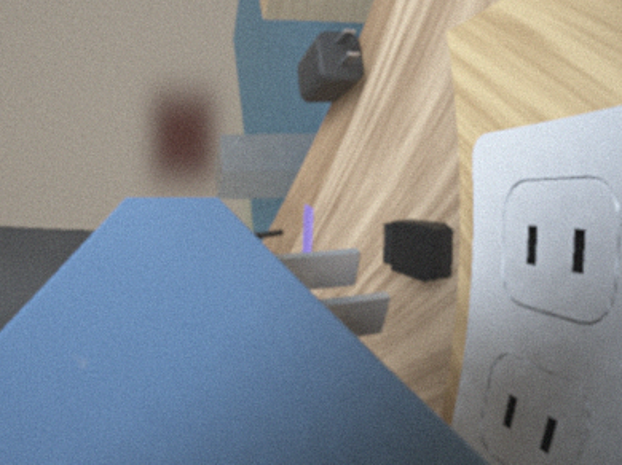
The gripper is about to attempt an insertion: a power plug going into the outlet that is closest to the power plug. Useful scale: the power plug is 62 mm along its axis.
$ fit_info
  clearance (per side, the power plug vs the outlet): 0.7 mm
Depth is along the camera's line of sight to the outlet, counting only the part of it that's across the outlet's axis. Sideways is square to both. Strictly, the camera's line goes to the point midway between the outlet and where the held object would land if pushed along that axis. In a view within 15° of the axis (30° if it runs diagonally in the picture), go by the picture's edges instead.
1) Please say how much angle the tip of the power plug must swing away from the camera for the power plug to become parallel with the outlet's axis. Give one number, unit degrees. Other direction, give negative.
2.5

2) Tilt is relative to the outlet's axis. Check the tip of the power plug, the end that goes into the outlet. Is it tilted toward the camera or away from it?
Toward the camera

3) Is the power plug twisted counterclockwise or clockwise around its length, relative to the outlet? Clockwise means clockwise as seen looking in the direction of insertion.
Clockwise

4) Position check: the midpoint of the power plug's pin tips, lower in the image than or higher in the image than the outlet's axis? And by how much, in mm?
0.6 mm lower

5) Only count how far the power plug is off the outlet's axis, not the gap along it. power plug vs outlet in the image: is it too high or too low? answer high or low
low

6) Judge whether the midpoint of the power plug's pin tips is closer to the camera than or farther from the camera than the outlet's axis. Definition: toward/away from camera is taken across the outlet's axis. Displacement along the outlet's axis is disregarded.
Farther

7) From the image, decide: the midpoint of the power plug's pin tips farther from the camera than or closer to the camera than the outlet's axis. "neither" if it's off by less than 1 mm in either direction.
Farther

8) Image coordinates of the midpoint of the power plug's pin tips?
(371, 287)

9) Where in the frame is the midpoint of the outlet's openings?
(554, 248)

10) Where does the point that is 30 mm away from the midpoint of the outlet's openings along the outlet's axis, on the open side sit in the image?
(424, 275)

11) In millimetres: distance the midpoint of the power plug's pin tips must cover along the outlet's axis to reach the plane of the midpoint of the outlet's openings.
38.5 mm

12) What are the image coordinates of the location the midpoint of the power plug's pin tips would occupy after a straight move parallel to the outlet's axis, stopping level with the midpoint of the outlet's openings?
(548, 253)
